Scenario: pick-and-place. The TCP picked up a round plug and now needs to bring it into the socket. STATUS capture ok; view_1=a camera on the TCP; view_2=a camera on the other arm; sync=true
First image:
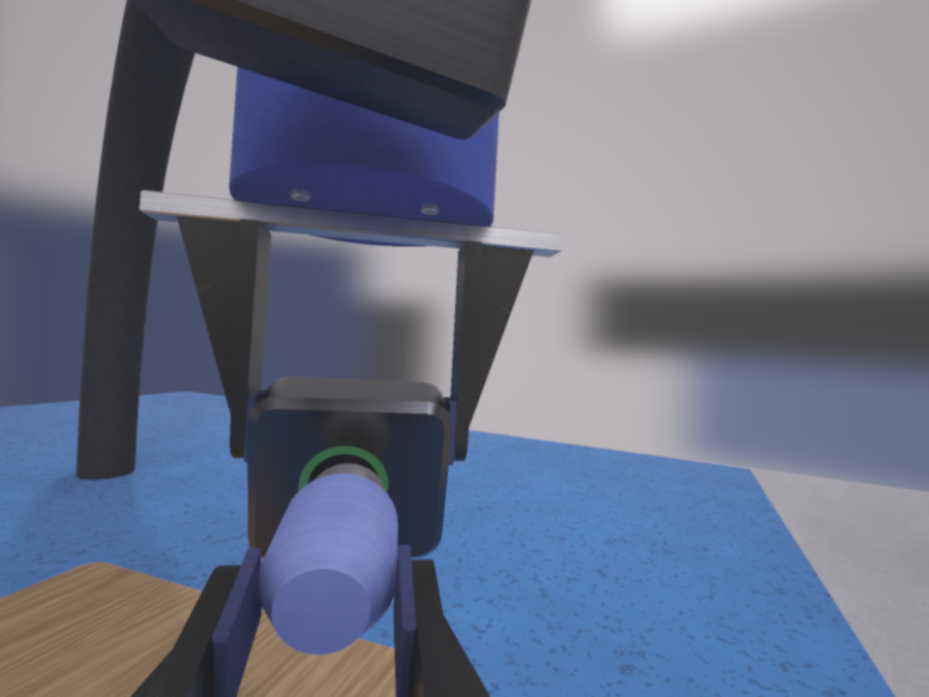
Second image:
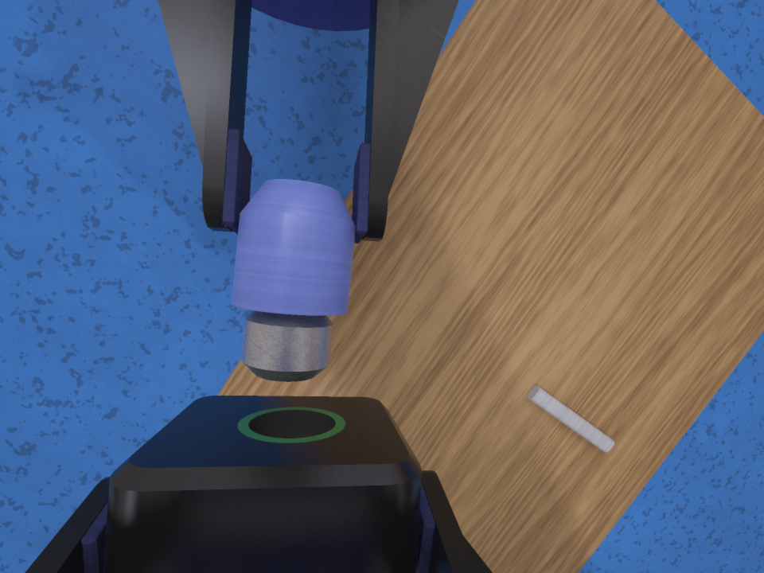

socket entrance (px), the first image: (344, 486)
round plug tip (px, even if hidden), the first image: (348, 494)
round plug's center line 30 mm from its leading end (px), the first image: (330, 575)
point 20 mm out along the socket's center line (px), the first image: (336, 532)
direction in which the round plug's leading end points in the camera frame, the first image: [-0.13, -0.17, 0.98]
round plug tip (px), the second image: (285, 372)
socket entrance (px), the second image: (293, 422)
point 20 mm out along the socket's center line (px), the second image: (298, 333)
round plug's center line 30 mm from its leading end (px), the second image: (298, 232)
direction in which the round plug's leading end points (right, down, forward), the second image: [-0.10, 1.00, 0.02]
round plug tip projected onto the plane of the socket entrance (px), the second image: (282, 430)
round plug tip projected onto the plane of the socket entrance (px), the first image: (352, 469)

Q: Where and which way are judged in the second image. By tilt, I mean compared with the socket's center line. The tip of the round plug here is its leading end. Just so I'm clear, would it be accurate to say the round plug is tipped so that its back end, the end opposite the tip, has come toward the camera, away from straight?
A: Yes

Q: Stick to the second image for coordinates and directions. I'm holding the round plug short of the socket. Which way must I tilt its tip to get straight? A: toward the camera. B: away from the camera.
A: A

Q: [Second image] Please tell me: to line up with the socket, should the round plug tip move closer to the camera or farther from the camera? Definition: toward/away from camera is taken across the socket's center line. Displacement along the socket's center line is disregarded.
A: farther

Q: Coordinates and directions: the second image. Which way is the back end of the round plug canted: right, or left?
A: It's canted right.

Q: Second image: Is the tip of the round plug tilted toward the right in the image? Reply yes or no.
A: no

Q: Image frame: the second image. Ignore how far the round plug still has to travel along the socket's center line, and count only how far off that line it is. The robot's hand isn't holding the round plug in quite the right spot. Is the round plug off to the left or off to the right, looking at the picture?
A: It's off to the left.

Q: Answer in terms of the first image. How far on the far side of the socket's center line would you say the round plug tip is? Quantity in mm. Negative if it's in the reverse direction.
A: -5.1

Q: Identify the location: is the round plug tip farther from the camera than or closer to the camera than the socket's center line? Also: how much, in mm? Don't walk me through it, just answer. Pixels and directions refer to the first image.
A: closer, 5.1 mm

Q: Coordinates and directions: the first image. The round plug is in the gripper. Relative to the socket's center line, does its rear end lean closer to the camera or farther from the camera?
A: closer

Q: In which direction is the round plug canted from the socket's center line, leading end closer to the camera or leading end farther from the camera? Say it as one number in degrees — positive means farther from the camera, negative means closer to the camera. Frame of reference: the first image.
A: 3
